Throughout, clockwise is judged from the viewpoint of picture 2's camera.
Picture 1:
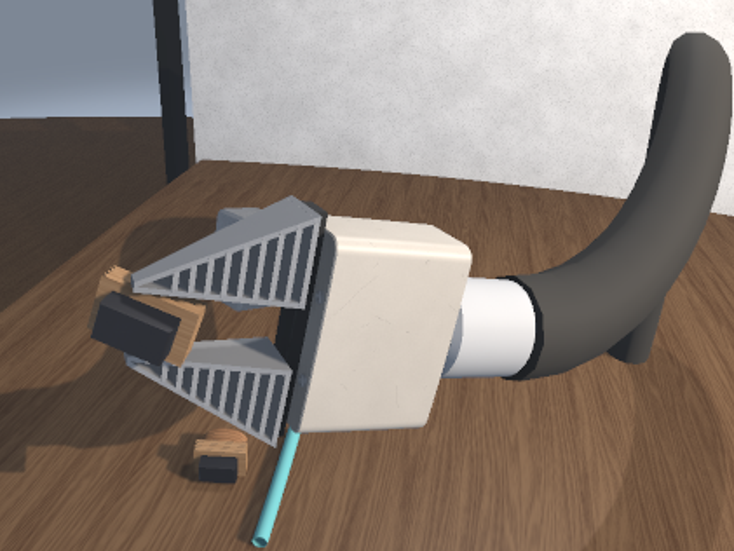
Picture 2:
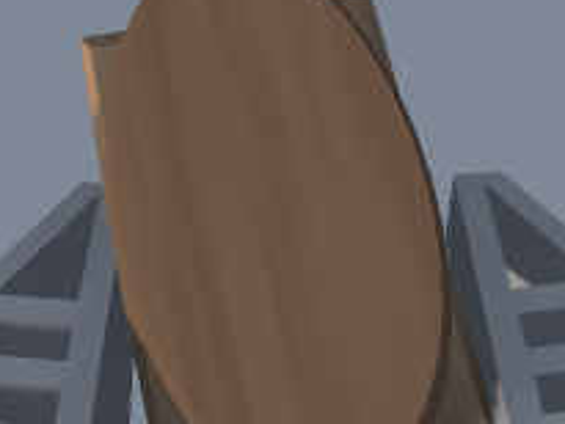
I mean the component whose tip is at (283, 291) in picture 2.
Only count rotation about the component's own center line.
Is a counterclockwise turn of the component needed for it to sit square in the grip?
No
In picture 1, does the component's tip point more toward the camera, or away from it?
Toward
